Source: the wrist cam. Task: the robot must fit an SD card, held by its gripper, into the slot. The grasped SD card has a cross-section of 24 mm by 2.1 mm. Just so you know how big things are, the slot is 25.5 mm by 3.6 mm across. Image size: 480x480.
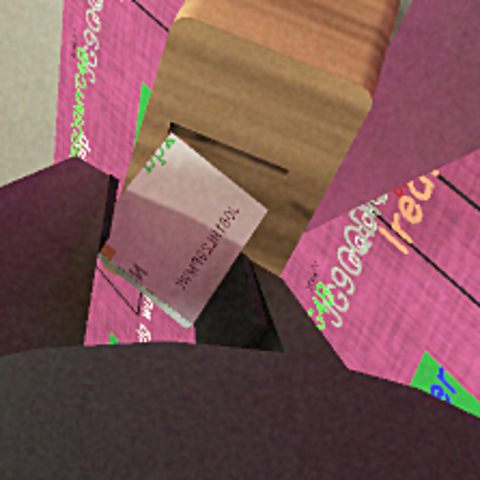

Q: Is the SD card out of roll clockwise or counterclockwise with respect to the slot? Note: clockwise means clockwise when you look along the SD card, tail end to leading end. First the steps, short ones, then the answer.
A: Across its leading end, its midline runs from (170,134) to (265,211)
Matched to the slot, that would run from (165,143) to (271,204)
So it's rolled about 13° clockwise
Answer: clockwise
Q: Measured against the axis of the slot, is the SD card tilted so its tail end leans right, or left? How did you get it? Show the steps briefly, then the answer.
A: Leading end at (218,173)
30 mm back along its center line: (141,277)
If it were straight, that would be at (169,290)
The difference has a component of 31.3 px left
At about 5.7 px/mm, that's 31.3 / 5.7 = 5.5 mm
Its tail end leans asin(5.5 / 30) = 11° that way, so its leading end points right
Answer: left
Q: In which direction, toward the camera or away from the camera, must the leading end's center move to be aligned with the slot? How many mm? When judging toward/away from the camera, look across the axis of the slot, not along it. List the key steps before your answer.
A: Leading end at (218,173), slot at (227,151)
Gap along the axis ≈ 7.7 mm
Pushed straight in, it lands at (228,147)
Its miss has a component of 4.6 px toward the camera
Scale that way ≈ 3.45 px/mm
Offset = 4.6 / 3.45 = 1.3 mm
Answer: away, 1.3 mm
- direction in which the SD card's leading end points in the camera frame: [0.47, -0.59, 0.66]
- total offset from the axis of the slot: 1.3 mm
